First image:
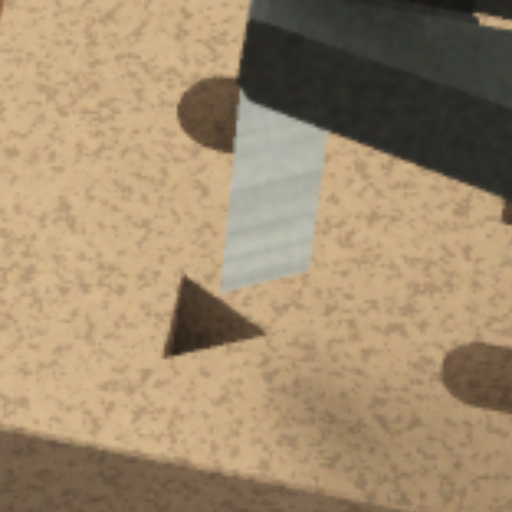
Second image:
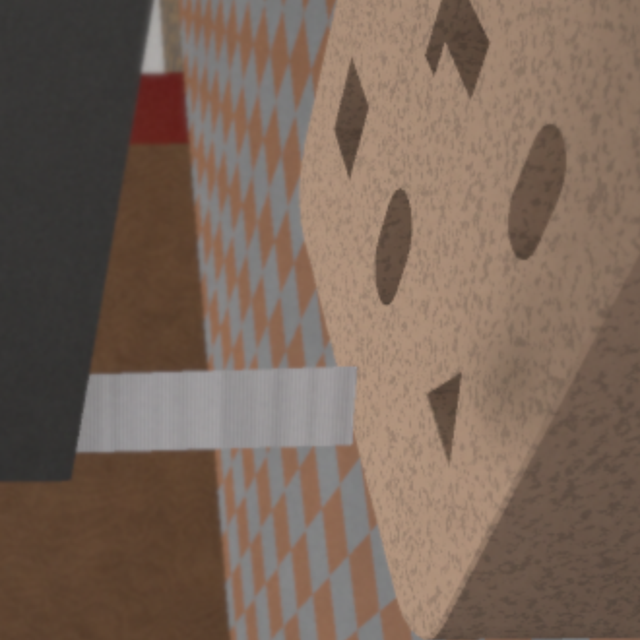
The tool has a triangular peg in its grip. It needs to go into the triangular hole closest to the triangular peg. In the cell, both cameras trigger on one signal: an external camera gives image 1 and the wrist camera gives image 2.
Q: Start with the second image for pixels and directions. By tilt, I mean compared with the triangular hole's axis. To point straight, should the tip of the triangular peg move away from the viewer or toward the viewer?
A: away
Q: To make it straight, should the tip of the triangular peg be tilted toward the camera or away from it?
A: The tip should be tilted 3.0° away from the camera.
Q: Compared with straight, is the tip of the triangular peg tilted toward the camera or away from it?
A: The tip is tilted 3.0° toward the camera.
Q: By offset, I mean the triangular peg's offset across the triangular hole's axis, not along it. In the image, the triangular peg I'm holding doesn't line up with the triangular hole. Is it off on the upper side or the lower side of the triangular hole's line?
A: upper
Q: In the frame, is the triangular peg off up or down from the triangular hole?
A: up
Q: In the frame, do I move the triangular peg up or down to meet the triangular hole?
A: down
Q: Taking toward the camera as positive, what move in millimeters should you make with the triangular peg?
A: -3.4 mm
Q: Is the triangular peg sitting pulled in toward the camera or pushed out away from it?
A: Pulled in toward the camera, 3.4 mm.
